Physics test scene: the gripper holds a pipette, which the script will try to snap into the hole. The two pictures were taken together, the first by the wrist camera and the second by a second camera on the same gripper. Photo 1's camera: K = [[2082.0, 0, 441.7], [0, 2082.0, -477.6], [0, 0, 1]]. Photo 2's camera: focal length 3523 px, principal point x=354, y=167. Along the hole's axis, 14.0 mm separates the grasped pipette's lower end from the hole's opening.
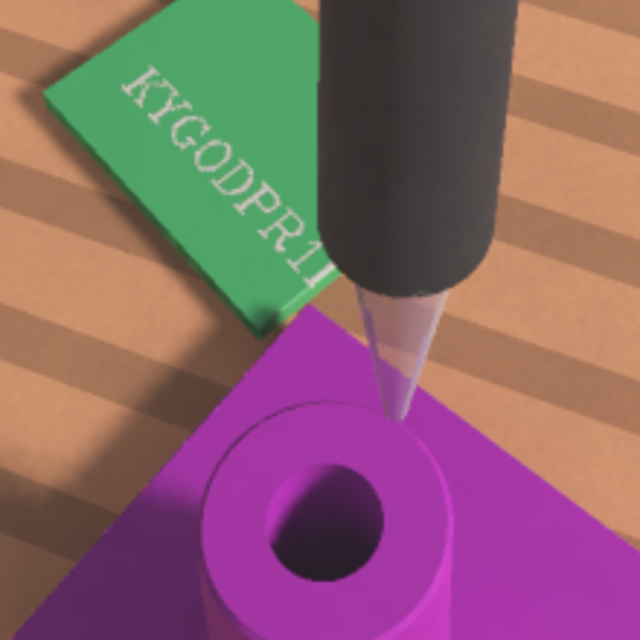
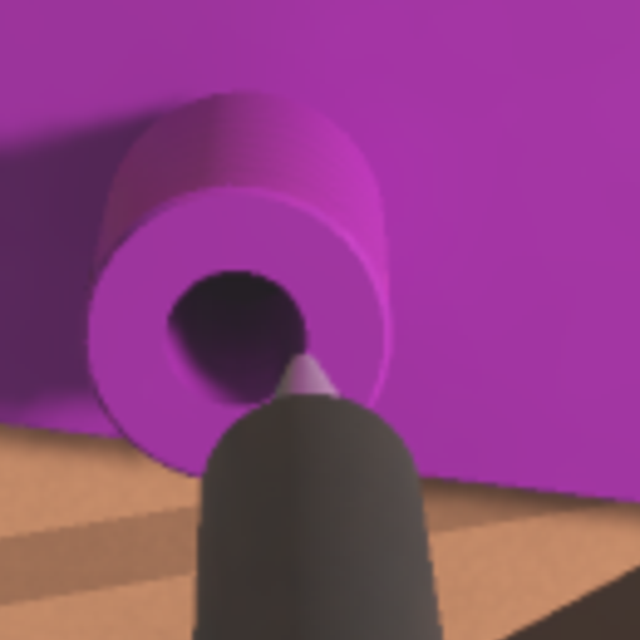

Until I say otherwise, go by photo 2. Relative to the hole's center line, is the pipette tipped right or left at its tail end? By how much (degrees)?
Right, 1°
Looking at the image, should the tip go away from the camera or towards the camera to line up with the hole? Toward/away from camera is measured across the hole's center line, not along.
Away
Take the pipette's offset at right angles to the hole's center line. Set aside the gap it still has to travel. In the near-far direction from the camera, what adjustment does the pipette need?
Move it farther from the camera.
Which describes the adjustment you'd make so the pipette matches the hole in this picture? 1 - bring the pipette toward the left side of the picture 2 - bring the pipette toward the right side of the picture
1
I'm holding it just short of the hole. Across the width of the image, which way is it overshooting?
To the right.
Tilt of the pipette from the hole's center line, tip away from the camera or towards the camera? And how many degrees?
Away, 1°
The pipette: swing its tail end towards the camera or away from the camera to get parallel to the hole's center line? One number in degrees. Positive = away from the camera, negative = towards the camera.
1
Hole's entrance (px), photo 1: x=325, y=521
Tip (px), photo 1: x=394, y=411
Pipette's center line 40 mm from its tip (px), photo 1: x=418, y=7
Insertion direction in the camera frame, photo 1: [-0.02, 0.77, 0.64]
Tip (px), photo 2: x=303, y=367
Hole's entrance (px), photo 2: x=235, y=338
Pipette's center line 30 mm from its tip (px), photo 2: x=313, y=561
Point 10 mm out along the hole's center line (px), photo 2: x=231, y=394
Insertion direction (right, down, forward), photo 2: [-0.01, -0.24, 0.97]
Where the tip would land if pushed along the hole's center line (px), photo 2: x=304, y=291
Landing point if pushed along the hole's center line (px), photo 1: x=394, y=515
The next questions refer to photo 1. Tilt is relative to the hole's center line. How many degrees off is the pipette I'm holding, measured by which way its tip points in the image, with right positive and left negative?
-2°
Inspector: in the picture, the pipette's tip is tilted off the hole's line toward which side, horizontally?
Left
